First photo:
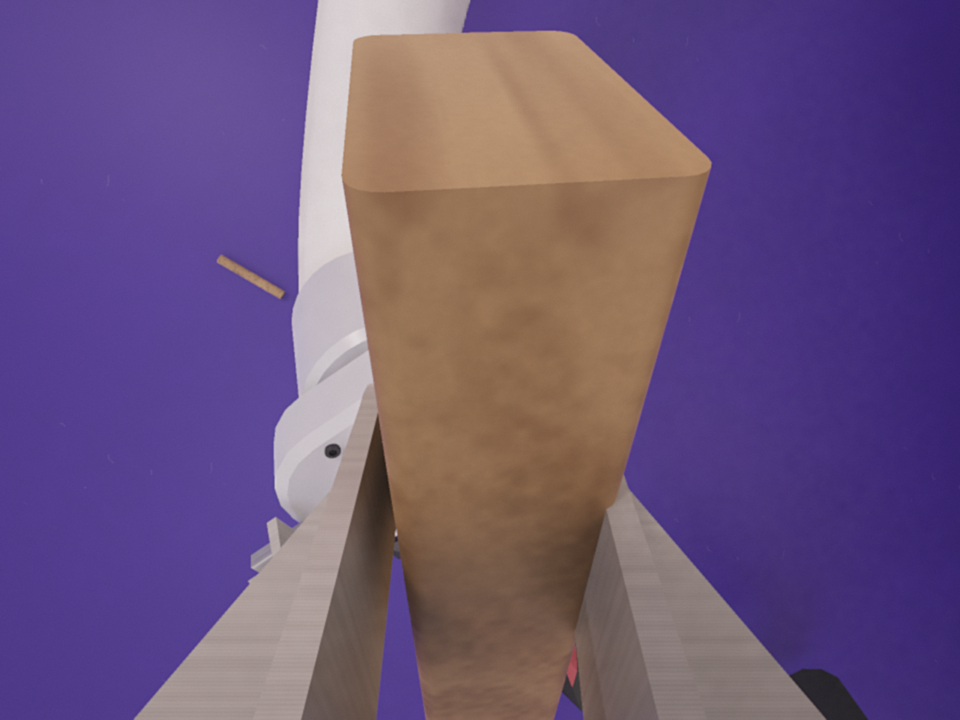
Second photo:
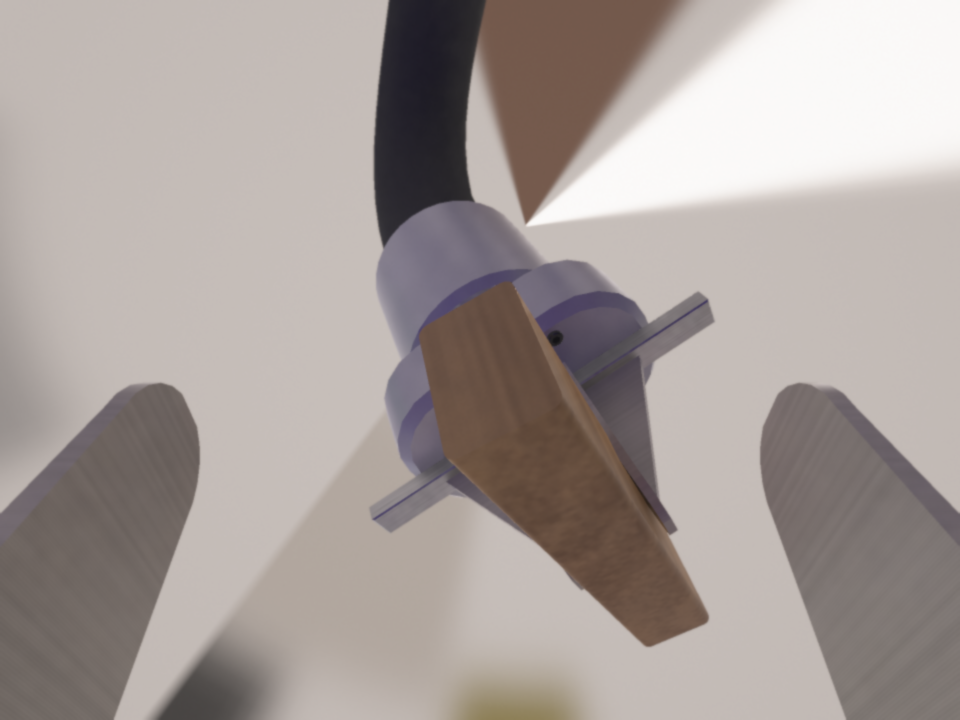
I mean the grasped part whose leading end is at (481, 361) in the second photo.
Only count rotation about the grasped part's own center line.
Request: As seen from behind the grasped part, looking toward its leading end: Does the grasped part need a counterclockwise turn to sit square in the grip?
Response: No
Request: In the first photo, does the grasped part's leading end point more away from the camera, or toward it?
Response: Away
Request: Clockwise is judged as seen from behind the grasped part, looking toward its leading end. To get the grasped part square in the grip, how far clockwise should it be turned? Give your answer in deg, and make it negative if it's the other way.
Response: 8
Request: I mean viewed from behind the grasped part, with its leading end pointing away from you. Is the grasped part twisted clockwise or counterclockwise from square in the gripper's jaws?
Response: Counterclockwise
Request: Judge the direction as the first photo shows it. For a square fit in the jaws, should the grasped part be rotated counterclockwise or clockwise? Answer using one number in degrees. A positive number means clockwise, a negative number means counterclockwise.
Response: 8
